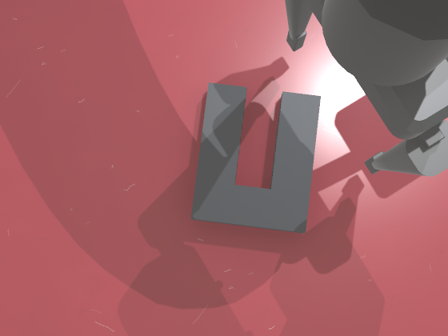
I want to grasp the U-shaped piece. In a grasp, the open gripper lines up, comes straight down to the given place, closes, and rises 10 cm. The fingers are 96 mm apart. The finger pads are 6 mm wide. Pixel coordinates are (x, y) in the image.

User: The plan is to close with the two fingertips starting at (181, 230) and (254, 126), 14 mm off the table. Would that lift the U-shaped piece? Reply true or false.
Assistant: true
